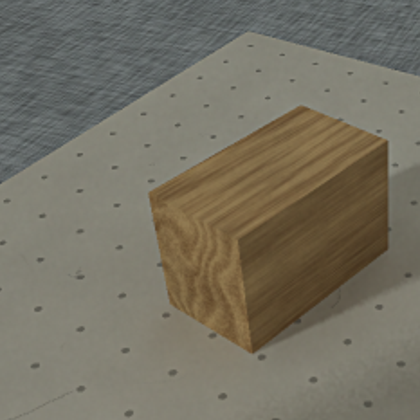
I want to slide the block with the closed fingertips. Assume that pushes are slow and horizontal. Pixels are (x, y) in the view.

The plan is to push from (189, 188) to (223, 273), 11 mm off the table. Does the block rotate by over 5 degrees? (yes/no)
yes

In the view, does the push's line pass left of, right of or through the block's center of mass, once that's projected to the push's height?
Left of it

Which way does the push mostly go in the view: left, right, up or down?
down
